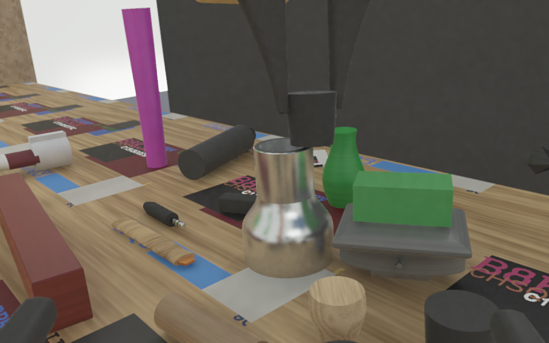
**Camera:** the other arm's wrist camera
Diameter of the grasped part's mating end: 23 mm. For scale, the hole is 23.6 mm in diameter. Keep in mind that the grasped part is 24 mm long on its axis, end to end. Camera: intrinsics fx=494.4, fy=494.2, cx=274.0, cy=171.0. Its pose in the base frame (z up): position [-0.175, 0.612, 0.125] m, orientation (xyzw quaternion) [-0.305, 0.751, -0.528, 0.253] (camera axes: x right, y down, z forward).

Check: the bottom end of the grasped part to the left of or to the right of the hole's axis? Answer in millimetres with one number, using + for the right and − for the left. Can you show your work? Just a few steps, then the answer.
Leading end at (312, 143), hole at (283, 144)
Gap along the axis ≈ 1.3 mm
Pushed straight in, it lands at (312, 146)
Its miss has a component of 28.9 px to the right
Scale that way ≈ 2.06 px/mm
Offset = 28.9 / 2.06 = 14.0 mm
Answer: +14.0
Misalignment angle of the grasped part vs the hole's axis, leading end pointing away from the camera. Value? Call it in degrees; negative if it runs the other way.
-6
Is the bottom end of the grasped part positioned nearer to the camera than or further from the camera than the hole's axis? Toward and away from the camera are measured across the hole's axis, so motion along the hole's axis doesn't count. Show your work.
Leading end at (312, 143), hole at (283, 144)
Gap along the axis ≈ 1.3 mm
Pushed straight in, it lands at (312, 146)
Its miss has a component of 2.7 px nearer to the camera
Scale that way ≈ 0.55 px/mm
Offset = 2.7 / 0.55 = 4.9 mm
Answer: nearer
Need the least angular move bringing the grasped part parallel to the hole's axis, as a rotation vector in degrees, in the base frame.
[-5, -4, 0]
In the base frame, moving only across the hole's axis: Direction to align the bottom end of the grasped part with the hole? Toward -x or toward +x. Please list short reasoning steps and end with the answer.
Move to the right ≈ -14.0 mm, along [-0.71, -0.70, 0.00]
Move further from the camera ≈ 5.0 mm, along [0.70, -0.71, 0.00]
x: -14.0 × -0.71 + 5.0 × 0.7 = 13.4 mm
Answer: +x
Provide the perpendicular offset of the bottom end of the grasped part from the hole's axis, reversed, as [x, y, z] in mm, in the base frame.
[13.5, 6.3, 0.0]
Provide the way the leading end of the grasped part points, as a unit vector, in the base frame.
[-0.07, 0.09, -0.99]
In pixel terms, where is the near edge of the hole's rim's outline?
(282, 151)
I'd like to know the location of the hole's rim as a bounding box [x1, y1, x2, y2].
[259, 138, 306, 151]
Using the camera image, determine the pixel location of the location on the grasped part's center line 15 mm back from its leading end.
(311, 112)
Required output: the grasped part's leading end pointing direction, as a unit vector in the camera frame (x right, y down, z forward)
[0.04, 0.98, 0.21]
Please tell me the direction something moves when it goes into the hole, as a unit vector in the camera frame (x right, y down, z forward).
[0.06, 0.95, 0.31]
